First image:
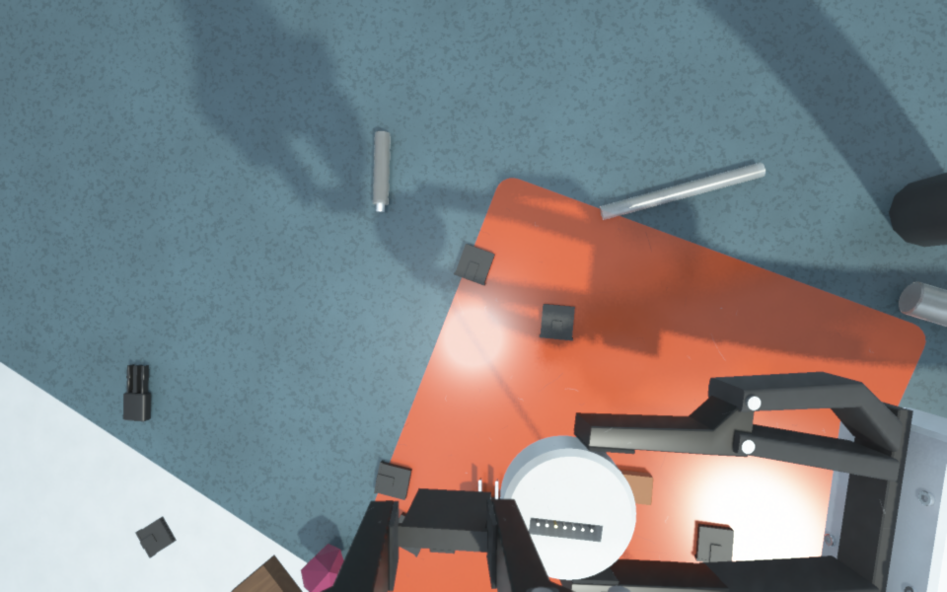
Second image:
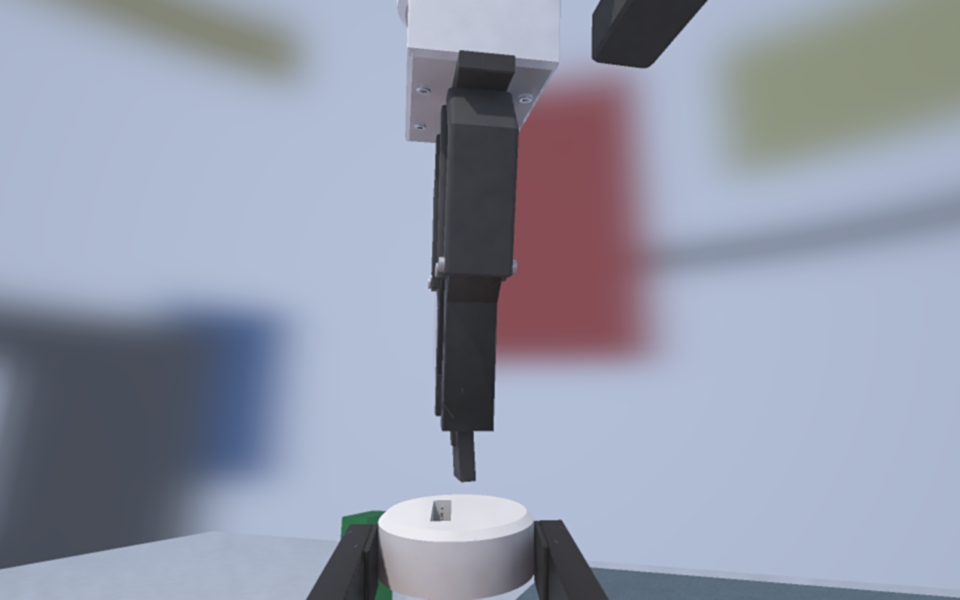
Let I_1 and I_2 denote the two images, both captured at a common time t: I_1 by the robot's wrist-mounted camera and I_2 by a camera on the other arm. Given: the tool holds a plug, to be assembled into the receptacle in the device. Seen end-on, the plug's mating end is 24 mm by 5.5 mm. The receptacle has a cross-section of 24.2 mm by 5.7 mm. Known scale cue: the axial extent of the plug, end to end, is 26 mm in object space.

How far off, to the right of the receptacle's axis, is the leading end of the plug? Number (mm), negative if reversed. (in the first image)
-35.0

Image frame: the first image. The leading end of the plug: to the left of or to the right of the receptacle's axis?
Left

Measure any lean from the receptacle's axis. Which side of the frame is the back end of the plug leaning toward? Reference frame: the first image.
Left

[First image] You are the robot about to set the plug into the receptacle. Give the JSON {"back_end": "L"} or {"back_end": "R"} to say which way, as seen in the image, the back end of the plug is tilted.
{"back_end": "L"}

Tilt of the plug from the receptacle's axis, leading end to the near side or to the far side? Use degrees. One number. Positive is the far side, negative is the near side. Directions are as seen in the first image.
-1.2

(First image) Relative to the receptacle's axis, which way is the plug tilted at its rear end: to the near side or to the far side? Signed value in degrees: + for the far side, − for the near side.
+1.2

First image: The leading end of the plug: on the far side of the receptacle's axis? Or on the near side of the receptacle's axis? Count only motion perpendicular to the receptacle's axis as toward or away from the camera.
Near side

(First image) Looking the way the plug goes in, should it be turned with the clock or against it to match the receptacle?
With it

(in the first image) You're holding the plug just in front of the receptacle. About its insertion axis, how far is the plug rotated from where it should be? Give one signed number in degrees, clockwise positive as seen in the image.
-5.8°

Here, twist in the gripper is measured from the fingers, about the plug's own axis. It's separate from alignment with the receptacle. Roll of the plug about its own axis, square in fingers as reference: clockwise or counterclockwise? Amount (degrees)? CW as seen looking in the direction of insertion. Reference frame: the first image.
Counterclockwise, 0.3 degrees

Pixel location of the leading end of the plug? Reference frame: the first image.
(454, 497)

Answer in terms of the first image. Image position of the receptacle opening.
(565, 529)

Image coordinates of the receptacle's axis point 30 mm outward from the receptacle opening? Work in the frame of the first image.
(582, 582)

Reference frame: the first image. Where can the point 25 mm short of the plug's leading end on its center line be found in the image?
(442, 537)

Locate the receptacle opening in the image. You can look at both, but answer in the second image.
(441, 509)

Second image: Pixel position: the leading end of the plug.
(464, 478)

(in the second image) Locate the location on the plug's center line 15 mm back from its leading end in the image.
(462, 436)

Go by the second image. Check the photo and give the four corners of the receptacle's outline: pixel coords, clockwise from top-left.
(433, 500), (451, 499), (451, 521), (429, 521)

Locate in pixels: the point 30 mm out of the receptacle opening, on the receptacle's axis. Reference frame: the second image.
(441, 405)

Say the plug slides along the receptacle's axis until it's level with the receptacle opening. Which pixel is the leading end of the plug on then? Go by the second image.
(464, 483)

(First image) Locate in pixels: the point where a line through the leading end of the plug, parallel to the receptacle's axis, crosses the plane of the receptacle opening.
(455, 495)

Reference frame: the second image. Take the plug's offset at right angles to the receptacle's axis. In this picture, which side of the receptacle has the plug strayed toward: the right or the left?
It has strayed toward the right.

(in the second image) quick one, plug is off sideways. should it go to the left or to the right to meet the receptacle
to the left

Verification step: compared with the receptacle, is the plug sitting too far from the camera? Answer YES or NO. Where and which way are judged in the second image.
YES

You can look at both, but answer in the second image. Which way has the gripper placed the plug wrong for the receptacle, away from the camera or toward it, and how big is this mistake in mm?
Away from the camera, 37.6 mm.
